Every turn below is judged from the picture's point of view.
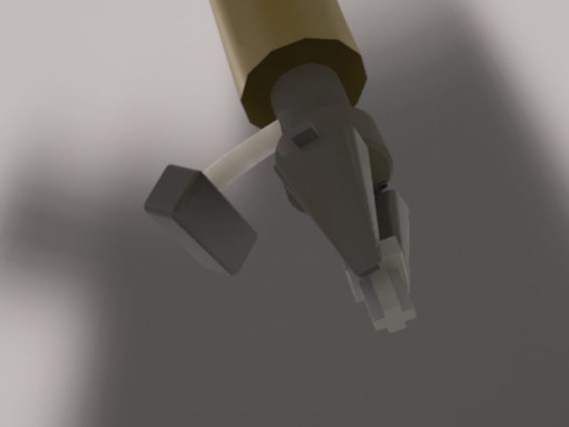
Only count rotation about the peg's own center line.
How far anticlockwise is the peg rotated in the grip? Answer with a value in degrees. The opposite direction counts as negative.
-14
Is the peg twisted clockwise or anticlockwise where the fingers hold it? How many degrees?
clockwise, 14 deg
